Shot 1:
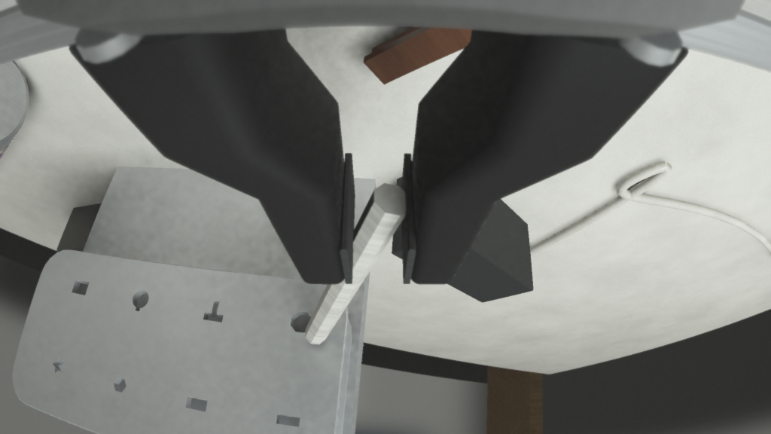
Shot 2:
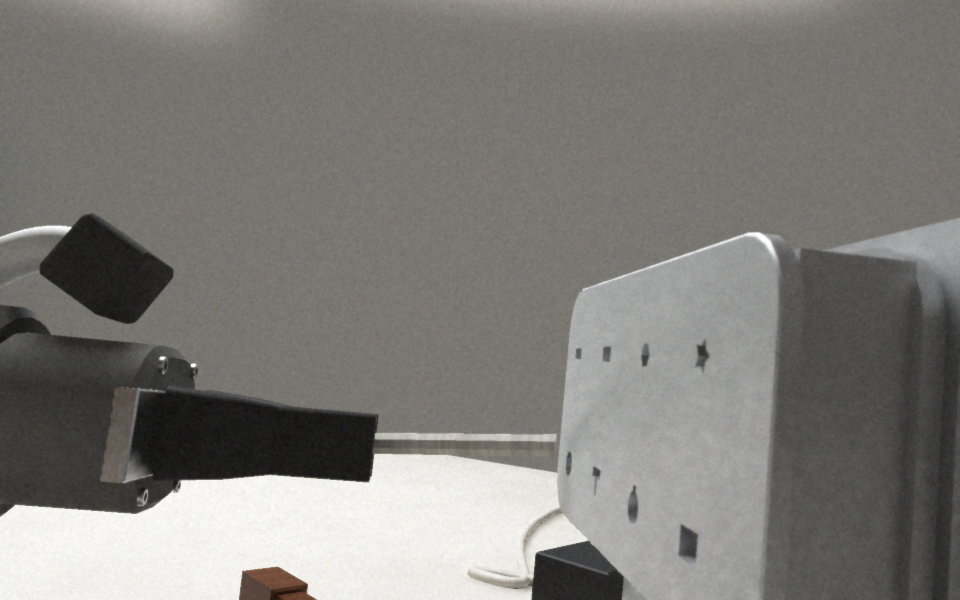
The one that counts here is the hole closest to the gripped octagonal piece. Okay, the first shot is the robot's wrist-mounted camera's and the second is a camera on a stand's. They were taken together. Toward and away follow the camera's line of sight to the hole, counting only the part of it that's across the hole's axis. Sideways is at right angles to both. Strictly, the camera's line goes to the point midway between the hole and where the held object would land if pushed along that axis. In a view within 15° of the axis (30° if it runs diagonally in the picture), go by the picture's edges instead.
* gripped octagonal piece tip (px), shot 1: (315, 334)
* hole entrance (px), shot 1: (301, 322)
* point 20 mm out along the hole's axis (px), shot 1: (289, 302)
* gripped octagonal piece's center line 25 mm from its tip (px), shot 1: (332, 304)
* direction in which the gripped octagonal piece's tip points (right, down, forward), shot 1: [-0.32, 0.55, 0.77]
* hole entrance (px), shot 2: (568, 463)
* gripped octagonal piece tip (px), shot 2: (556, 445)
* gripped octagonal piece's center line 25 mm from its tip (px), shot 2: (475, 444)
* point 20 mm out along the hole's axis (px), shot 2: (501, 458)
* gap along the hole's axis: 2.9 mm
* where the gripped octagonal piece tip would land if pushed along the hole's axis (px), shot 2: (566, 446)
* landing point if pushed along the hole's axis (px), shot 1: (316, 336)
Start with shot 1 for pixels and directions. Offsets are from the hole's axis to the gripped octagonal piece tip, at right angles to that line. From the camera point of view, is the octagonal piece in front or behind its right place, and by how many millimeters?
In front, 6.8 mm
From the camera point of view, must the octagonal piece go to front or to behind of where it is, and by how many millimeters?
To behind, 6.8 mm
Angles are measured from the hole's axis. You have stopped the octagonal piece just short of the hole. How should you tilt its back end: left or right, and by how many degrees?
Left, 18°
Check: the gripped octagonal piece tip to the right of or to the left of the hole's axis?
right
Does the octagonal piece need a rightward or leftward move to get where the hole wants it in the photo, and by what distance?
Leftward, 2.0 mm
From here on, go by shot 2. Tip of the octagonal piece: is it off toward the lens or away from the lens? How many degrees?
Toward the lens, 18°
